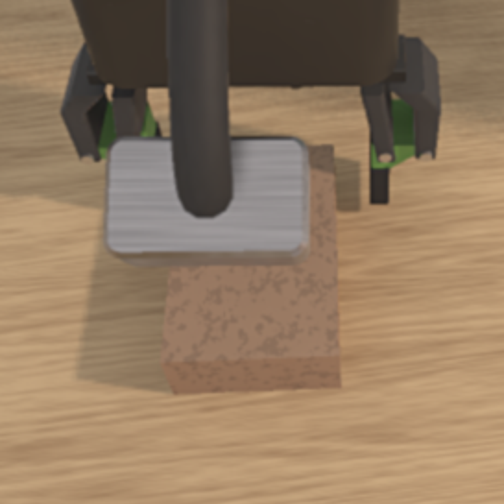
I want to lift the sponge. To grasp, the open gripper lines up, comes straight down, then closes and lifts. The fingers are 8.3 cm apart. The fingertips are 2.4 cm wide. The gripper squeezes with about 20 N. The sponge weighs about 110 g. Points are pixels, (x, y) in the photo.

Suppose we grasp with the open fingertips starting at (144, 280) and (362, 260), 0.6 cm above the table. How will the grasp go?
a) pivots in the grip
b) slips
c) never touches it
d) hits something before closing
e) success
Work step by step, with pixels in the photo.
Way in: clear.
The fingers overlap it by 2.0 cm from their tips.
Width at the pads: 6.0 cm
Once gripped, the pads press on it head-on.
Weight: about 110 g
Center of mass: (257, 262), 0.2 cm horizontally from the middle of where it's gripped
The pads can hold that.
Answer: e
